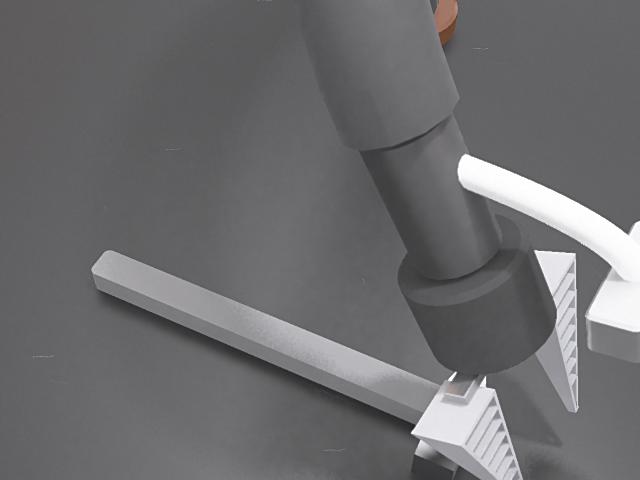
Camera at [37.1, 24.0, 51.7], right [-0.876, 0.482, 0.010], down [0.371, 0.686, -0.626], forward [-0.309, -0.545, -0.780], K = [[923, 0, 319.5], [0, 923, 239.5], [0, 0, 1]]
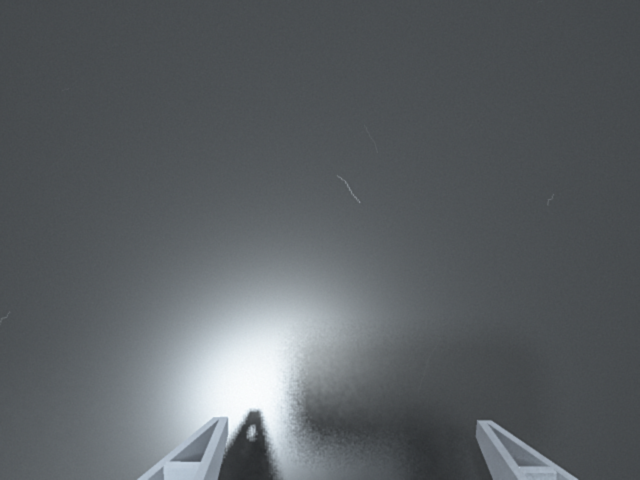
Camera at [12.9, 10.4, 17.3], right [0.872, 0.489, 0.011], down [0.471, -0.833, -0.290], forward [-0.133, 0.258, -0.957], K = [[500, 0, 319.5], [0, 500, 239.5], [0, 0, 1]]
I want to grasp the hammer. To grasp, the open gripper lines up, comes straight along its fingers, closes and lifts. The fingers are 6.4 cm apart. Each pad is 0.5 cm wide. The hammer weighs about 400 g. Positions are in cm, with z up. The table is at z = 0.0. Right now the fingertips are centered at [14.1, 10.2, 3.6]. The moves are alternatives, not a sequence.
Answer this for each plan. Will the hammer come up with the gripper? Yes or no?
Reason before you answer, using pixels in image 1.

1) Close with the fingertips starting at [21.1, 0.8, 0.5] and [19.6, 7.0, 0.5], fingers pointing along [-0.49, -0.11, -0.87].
Open fingertips: [357, 403] and [432, 475]
Their height above the table: 0.5 cm
Way in: a finger hits the hammer at [432, 472].
Answer: No

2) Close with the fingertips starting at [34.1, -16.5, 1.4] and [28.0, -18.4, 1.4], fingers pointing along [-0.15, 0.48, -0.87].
Open fingertips: [61, 278] and [136, 226]
Their height above the table: 1.4 cm
Way in: clear.
Between the pads: nothing. They close 0.5 cm to the side of it.
Answer: No
